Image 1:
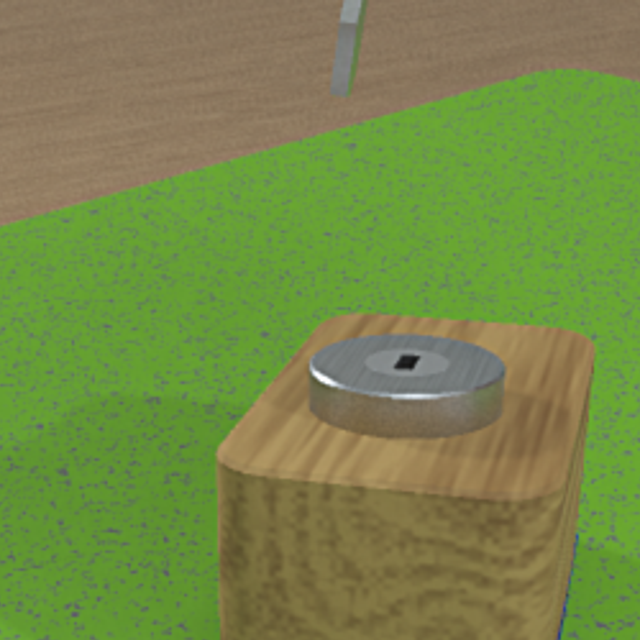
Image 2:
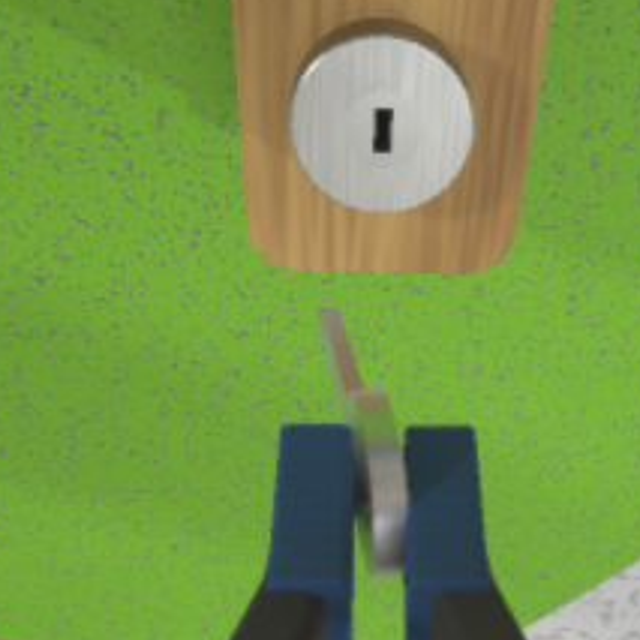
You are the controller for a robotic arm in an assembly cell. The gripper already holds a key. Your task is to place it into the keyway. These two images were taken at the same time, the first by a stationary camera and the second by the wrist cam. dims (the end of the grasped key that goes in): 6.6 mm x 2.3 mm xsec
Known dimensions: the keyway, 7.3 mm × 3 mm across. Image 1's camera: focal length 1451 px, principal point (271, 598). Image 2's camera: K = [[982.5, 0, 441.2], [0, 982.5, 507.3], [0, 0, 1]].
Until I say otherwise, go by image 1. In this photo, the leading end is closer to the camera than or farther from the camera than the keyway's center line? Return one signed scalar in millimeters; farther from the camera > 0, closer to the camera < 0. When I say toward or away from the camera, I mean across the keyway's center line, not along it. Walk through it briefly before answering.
Image 1: leading end at (339, 96), keyway at (407, 362)
Image 2: leading end at (327, 319), keyway at (382, 130)
Let g be the gap along the axis, d the offset away from image 1's camera, and s the offset to the right in image 1
s ≈ -10.7 mm
In image 1 it looks 34.7 mm out along the axis: 0.95 g + 0.31 d + 0.01 s = 34.7
In image 2 it looks 23.0 mm out along the axis: 0.43 g - 0.9 d - 0.04 s = 23.0
Solving: g = 38.8 mm, d = -6.6 mm
Answer: -6.6
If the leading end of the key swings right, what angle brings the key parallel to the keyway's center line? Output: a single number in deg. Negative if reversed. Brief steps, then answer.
Leading end at (339, 96)
10 mm back along its center line: (352, 16)
If it were straight, that would be at (341, 15)
The difference has a component of 11.1 px right
At about 7.67 px/mm, that's 11.1 / 7.67 = 1.4 mm
Its tail end leans asin(1.4 / 10) = 8° that way, so its leading end points left
Answer: 8
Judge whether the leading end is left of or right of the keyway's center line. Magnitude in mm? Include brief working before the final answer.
Leading end at (339, 96), keyway at (407, 362)
Gap along the axis ≈ 38.8 mm
Pushed straight in, it lands at (334, 375)
Its miss has a component of 72.6 px left
Scale that way ≈ 6.81 px/mm
Offset = 72.6 / 6.81 = 10.7 mm
Answer: Left, 10.7 mm
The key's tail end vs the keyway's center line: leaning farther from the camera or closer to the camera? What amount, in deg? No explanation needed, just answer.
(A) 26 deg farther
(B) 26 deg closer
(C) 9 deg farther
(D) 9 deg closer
C
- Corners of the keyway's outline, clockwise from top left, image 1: (401, 354), (421, 356), (412, 371), (392, 369)
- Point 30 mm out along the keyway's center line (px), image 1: (416, 155)
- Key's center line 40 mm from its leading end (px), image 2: (376, 485)
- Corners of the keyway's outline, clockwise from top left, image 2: (374, 107), (393, 108), (391, 152), (372, 152)
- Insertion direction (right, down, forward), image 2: [-0.09, -0.72, 0.69]
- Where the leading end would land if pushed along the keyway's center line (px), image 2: (324, 179)
